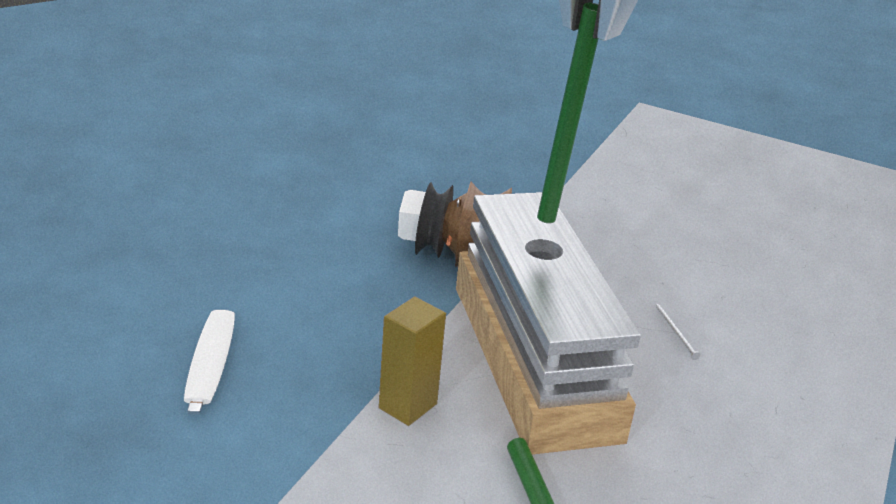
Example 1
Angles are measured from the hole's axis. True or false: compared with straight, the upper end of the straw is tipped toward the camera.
True

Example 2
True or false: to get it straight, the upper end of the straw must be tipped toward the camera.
False

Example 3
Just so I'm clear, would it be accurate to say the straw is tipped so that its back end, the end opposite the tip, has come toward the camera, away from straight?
Yes

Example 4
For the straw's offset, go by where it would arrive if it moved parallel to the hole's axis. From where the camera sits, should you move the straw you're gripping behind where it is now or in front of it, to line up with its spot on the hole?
In front

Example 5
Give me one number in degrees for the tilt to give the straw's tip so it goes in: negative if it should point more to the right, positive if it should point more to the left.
-3°

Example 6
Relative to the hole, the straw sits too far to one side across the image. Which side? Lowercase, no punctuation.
left

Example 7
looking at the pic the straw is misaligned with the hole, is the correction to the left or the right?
to the right

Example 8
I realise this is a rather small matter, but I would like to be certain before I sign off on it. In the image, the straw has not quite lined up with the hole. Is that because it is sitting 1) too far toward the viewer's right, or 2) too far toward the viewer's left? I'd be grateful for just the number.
2
